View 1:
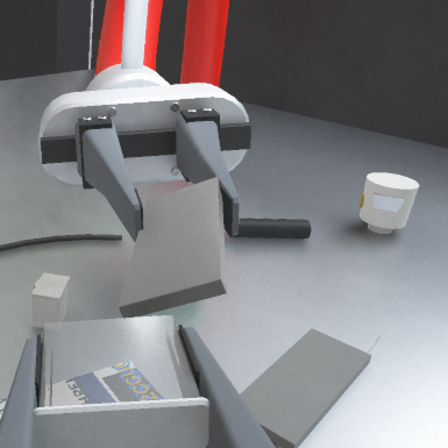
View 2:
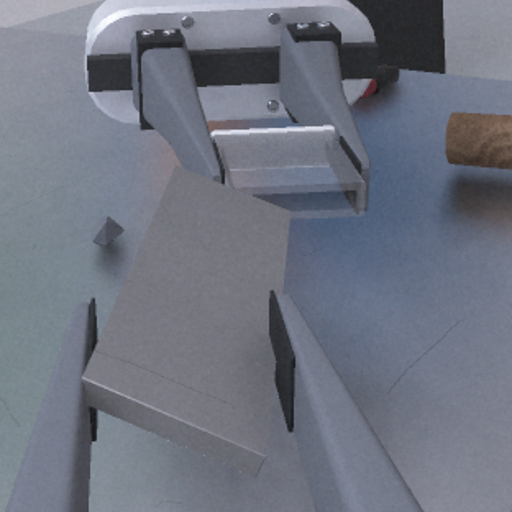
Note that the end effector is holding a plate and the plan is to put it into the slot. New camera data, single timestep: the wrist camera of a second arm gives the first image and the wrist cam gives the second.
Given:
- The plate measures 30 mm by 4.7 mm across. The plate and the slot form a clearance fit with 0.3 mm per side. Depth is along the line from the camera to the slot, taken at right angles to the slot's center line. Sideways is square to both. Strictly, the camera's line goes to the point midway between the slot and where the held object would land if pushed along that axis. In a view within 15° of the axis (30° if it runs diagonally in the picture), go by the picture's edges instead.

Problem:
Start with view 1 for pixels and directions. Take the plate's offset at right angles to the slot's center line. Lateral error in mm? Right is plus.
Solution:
18.5 mm

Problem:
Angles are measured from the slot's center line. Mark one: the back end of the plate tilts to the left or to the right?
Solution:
right

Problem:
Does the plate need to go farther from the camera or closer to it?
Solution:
Farther from the camera, by 2.5 mm.

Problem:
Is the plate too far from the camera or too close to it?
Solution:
Too close to the camera, by 2.5 mm.
